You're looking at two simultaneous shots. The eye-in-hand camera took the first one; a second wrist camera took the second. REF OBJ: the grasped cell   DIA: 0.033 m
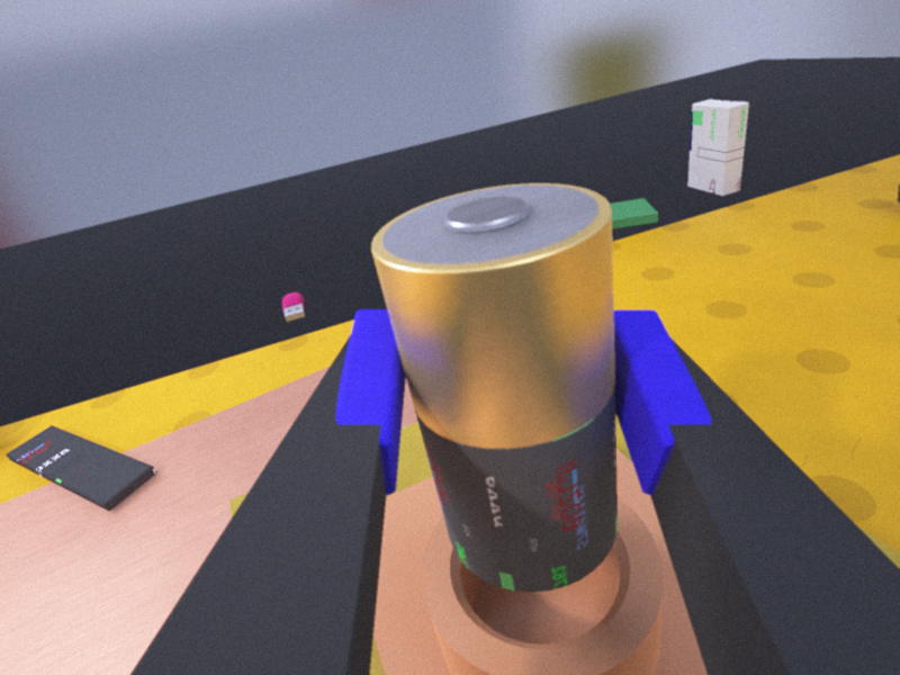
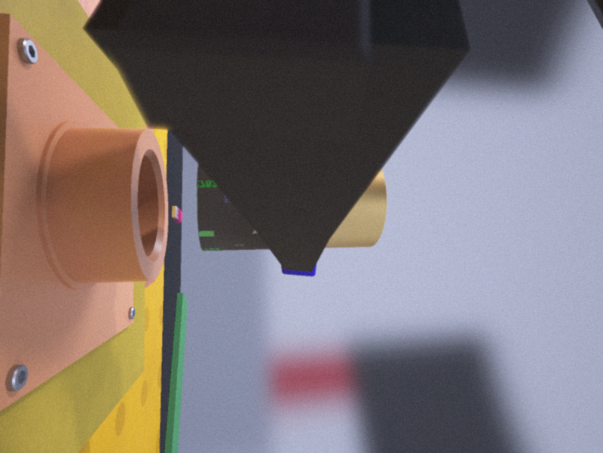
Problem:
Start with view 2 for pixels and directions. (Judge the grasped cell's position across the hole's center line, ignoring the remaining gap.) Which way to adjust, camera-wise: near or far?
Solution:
Far.

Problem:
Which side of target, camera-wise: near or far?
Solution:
Near.

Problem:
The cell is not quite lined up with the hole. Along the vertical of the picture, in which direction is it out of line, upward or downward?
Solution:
Upward

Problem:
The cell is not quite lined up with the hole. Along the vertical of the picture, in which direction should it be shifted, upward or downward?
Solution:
Downward
